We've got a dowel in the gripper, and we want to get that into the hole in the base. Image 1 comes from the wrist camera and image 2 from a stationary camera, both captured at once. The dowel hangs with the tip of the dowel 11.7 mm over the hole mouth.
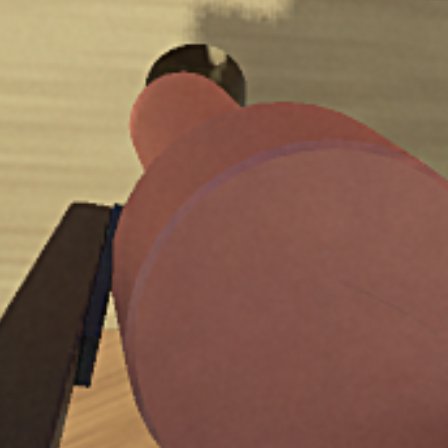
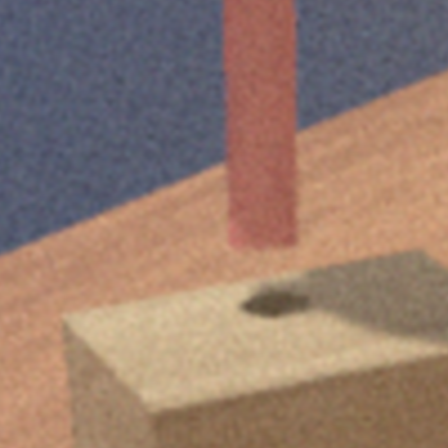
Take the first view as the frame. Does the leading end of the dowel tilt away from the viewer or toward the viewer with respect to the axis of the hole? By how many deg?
13° away
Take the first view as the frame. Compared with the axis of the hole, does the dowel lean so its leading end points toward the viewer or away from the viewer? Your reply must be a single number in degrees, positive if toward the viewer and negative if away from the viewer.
-13
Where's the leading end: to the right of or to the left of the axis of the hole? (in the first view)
left
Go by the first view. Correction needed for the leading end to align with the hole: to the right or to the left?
right
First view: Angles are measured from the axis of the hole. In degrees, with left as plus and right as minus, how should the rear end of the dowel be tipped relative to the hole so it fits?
+7°
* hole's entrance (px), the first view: (195, 91)
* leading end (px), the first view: (182, 124)
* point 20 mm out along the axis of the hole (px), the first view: (192, 153)
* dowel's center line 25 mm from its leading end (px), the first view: (210, 165)
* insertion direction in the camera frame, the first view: [-0.08, -0.37, 0.93]
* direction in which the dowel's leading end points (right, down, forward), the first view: [-0.22, -0.16, 0.96]
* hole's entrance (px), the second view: (274, 304)
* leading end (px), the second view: (263, 246)
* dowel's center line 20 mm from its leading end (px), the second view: (261, 136)
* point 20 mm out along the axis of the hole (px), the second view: (267, 202)
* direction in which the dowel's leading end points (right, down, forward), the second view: [0.01, 0.99, 0.12]
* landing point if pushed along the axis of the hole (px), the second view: (267, 305)
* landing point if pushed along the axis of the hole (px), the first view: (185, 90)
